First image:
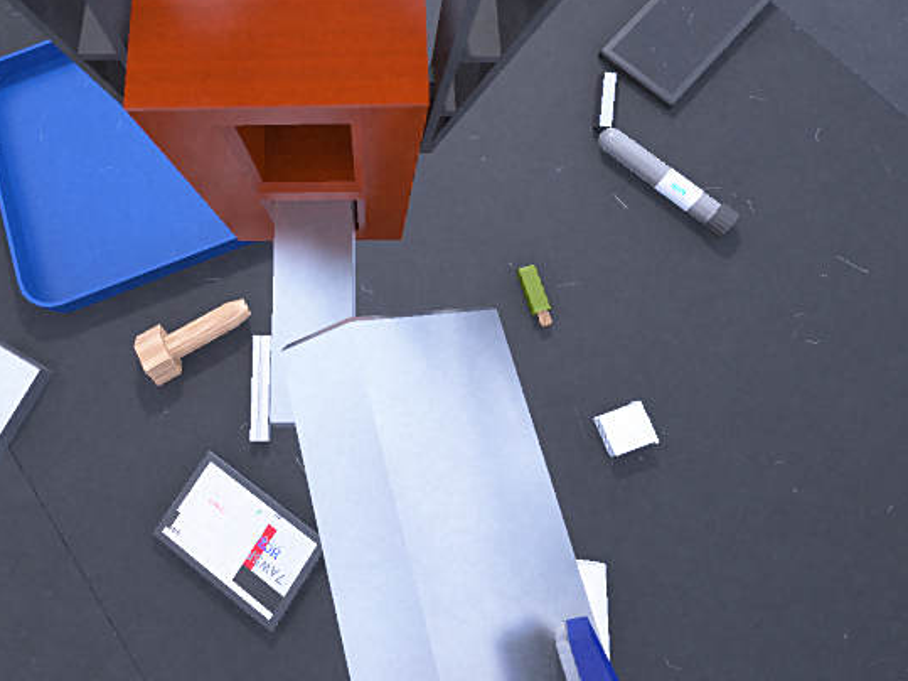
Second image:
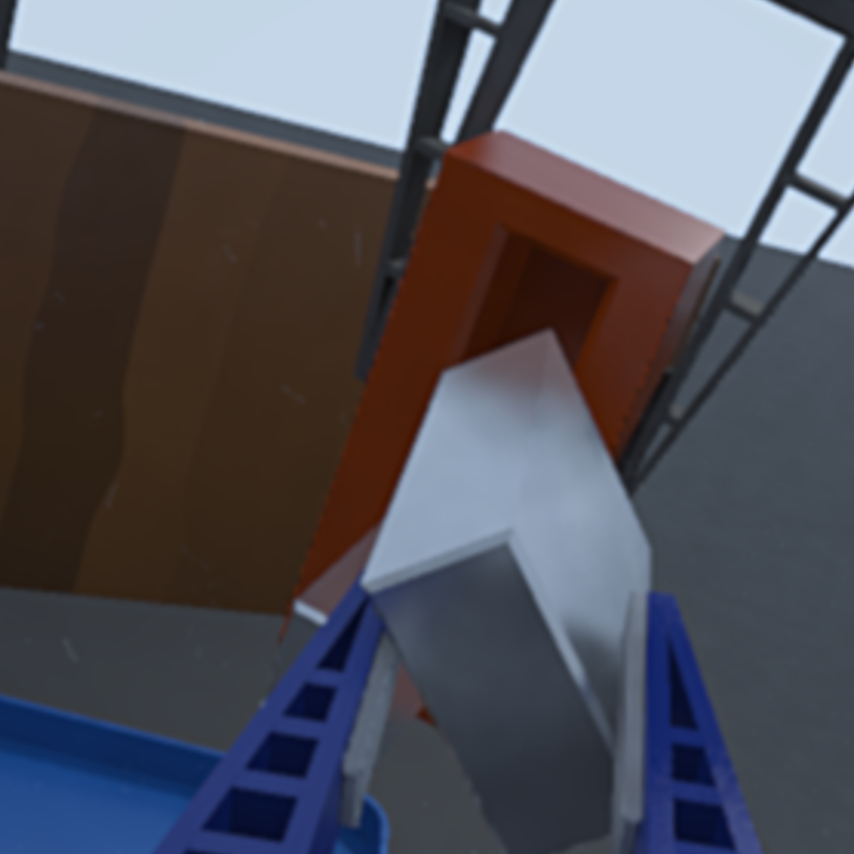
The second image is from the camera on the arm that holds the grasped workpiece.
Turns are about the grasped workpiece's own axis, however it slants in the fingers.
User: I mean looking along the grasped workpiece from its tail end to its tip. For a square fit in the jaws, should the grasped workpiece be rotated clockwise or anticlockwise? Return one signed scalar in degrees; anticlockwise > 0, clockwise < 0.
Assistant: -31.9
